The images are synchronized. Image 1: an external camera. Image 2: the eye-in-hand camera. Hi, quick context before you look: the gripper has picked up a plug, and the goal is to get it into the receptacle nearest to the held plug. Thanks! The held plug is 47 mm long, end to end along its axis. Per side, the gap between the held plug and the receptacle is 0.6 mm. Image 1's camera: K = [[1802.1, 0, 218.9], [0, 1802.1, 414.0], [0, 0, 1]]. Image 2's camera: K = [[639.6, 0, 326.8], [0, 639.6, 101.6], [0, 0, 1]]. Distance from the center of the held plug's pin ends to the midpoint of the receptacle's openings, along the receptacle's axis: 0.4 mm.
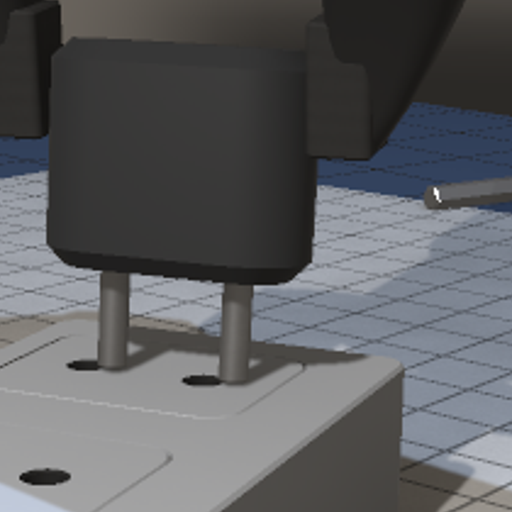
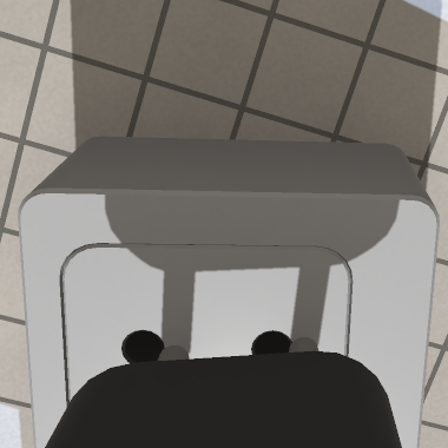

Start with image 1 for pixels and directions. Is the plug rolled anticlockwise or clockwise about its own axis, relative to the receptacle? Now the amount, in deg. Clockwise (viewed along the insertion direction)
Anticlockwise, 4°
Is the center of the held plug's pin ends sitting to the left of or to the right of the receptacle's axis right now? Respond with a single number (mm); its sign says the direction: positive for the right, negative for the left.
4.0
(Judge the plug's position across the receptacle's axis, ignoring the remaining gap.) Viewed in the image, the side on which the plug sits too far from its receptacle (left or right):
Right
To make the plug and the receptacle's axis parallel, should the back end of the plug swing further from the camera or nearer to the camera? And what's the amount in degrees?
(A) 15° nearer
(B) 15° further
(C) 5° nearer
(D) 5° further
C
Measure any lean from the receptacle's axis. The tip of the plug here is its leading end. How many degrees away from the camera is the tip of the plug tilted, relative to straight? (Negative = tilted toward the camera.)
-5°
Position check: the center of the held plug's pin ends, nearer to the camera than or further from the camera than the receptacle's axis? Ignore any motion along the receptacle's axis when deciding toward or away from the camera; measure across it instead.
Nearer
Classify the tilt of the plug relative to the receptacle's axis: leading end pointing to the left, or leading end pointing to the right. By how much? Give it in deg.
Left, 3°
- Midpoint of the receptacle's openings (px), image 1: (144, 372)
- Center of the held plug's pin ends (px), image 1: (171, 374)
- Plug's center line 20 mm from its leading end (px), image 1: (178, 238)
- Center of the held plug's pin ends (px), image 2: (239, 353)
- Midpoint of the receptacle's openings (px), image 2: (208, 349)
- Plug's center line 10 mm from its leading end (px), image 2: (234, 392)
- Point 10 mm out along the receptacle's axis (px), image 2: (199, 394)
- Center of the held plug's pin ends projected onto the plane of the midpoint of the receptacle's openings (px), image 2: (239, 351)
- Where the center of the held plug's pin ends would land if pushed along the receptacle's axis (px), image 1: (171, 377)
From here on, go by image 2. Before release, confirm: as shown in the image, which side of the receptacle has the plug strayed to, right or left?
Right
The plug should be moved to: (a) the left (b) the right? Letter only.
a
